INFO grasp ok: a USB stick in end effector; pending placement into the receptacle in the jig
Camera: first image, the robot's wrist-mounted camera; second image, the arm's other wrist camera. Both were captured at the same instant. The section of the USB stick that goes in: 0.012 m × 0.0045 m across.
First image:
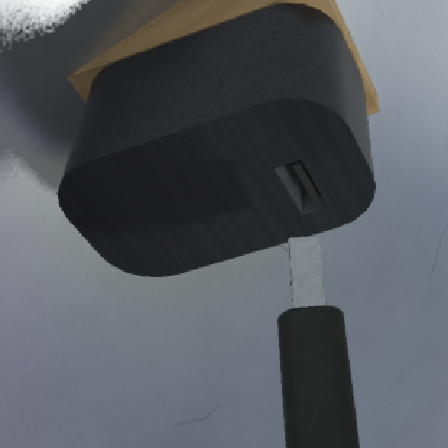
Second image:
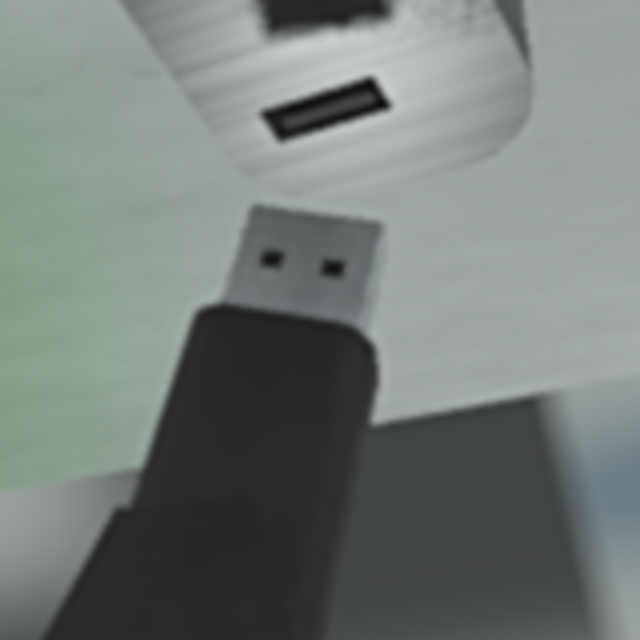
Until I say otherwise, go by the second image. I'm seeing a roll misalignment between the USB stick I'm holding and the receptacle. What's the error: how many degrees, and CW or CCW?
21° CW

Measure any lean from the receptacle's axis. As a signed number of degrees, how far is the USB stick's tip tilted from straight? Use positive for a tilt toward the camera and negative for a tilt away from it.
+5°

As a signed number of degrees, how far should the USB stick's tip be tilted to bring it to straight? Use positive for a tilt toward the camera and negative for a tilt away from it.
-5°

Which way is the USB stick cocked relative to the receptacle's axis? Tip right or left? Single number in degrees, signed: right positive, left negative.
+10

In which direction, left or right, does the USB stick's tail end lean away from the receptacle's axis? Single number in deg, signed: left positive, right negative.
+10
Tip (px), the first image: (303, 255)
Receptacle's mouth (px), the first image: (302, 188)
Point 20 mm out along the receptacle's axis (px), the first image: (303, 283)
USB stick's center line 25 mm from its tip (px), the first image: (318, 420)
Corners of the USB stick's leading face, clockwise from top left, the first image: (288, 236), (318, 234), (318, 273), (290, 276)
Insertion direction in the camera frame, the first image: [-0.03, -0.63, 0.78]
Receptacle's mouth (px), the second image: (325, 110)
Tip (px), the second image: (319, 227)
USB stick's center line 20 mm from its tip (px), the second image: (263, 431)
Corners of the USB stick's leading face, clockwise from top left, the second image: (250, 201), (385, 220), (388, 253), (256, 233)
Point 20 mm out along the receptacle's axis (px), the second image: (316, 274)
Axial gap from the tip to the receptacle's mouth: 14.7 mm
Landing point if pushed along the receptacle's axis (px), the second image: (325, 110)
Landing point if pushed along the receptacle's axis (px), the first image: (302, 188)

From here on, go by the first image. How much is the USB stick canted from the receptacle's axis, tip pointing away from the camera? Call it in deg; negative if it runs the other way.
-10
